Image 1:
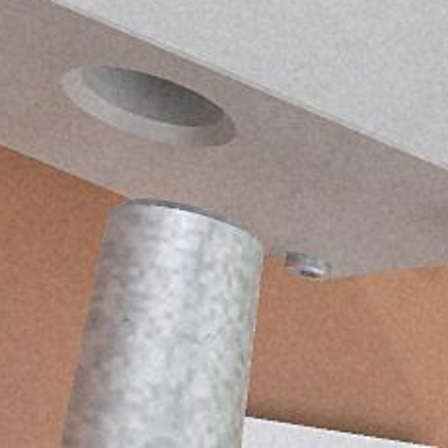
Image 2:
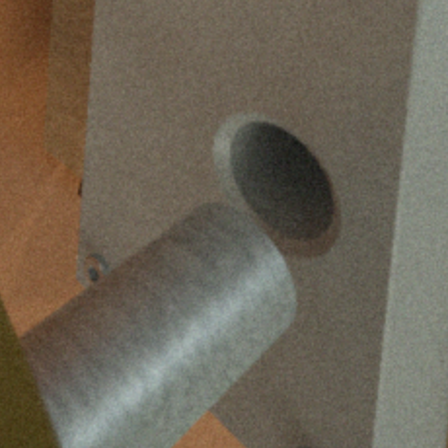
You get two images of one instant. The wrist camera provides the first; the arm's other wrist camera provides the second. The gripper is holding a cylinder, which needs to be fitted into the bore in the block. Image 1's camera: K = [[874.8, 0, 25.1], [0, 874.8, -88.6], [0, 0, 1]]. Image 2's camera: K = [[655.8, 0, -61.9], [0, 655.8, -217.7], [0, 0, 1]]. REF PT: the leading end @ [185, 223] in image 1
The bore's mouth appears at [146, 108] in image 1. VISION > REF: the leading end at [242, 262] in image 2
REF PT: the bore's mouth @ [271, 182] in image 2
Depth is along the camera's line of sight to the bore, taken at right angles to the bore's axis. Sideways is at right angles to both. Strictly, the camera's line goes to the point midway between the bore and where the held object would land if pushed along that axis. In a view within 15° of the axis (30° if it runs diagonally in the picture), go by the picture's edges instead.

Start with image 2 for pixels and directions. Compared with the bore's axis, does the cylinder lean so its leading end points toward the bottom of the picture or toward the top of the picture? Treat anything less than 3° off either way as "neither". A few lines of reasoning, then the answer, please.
Leading end at [242, 262]
20 mm back along its center line: [131, 357]
If it were straight, that would be at [126, 340]
The difference has a component of 17.4 px toward the bottom of the picture
At about 13.39 px/mm, that's 17.4 / 13.39 = 1.3 mm
Its rear end leans asin(1.3 / 20) = 4° that way, so its leading end points toward the top of the picture
Answer: up
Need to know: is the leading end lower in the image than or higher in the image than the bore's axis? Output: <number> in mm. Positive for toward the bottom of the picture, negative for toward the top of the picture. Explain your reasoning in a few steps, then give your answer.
Leading end at [242, 262], bore at [271, 182]
Gap along the axis ≈ 9.0 mm
Pushed straight in, it lands at [284, 233]
Its miss has a component of 50.0 px toward the bottom of the picture
Scale that way ≈ 10.31 px/mm
Offset = 50.0 / 10.31 = 4.8 mm
Answer: 4.8
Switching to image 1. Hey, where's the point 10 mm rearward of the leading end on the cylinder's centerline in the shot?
[165, 349]
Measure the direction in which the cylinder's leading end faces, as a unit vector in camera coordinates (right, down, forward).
[0.26, -0.82, 0.51]
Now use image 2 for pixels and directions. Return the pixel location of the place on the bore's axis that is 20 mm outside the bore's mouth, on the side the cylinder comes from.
[170, 242]
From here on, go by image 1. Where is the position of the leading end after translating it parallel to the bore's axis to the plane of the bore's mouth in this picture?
[209, 125]
